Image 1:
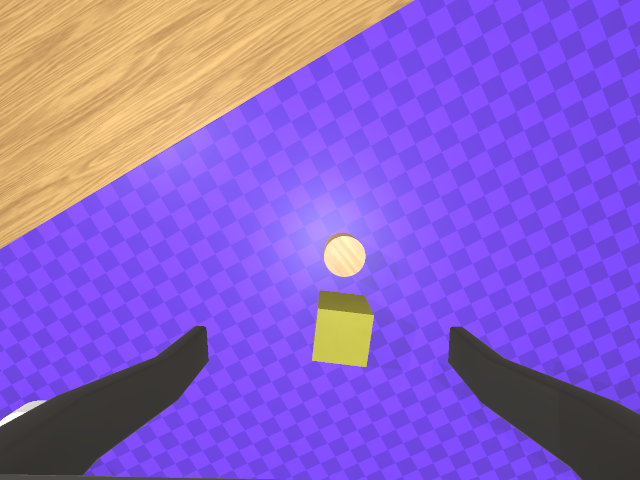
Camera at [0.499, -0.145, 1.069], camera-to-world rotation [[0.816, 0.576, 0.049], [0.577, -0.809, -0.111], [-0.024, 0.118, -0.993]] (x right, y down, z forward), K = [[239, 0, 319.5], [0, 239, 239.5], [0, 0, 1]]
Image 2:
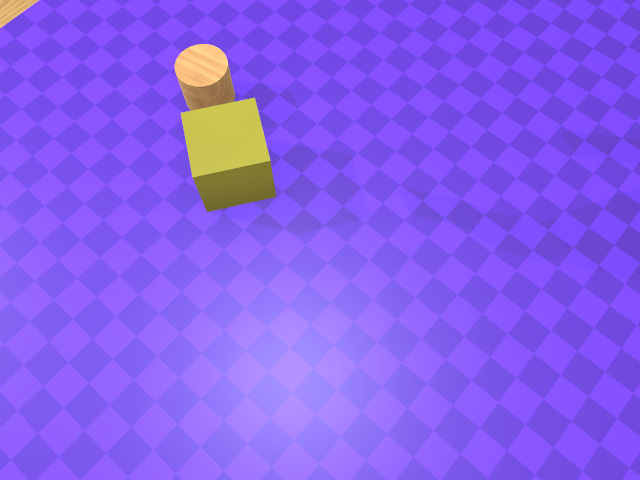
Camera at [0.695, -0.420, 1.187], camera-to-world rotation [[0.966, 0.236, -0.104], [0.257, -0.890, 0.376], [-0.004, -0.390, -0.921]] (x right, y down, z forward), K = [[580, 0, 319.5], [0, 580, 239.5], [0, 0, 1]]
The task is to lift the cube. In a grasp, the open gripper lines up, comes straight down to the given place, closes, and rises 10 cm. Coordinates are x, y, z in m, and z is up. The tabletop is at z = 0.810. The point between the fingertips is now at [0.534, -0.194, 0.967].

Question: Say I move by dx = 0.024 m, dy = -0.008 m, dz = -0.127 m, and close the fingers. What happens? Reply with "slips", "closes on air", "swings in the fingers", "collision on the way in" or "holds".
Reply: slips

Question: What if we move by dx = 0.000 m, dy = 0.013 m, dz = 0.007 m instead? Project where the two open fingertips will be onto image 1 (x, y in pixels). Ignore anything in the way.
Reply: [215, 330] and [477, 331]

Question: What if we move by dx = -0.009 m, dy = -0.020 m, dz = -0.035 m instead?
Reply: [206, 330] and [386, 330]

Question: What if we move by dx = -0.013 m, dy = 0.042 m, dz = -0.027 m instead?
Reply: [251, 246] and [453, 244]

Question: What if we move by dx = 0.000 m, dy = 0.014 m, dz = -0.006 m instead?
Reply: [228, 316] and [461, 316]

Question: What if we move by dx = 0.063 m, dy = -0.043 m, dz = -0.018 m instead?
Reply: [277, 447] and [473, 449]

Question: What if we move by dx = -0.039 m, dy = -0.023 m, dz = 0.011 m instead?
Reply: [84, 349] and [348, 350]

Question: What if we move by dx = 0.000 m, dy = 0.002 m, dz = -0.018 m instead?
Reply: [226, 323] and [433, 323]

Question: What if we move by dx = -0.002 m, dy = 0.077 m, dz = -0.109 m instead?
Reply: [313, 207] and [439, 206]
